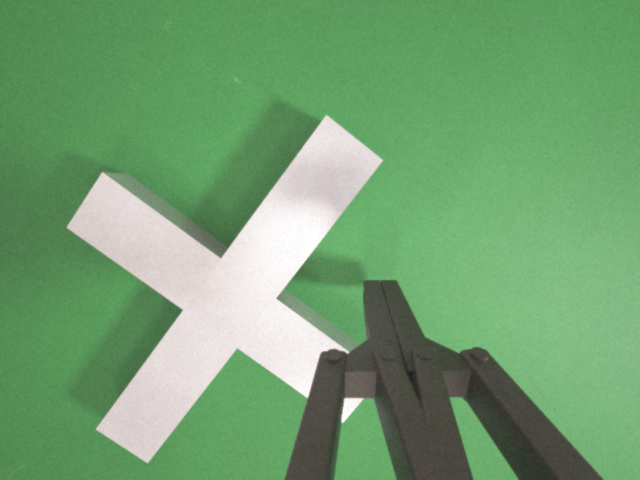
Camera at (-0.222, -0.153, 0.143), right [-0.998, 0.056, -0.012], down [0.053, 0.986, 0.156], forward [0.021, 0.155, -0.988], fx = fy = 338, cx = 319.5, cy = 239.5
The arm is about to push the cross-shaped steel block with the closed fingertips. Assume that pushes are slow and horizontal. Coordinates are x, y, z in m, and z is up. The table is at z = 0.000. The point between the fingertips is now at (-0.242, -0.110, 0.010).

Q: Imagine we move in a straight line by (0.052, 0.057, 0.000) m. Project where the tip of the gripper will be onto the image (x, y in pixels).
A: (264, 422)

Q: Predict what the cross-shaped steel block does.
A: It slides, and turns clockwise by about 40° (seen from above).
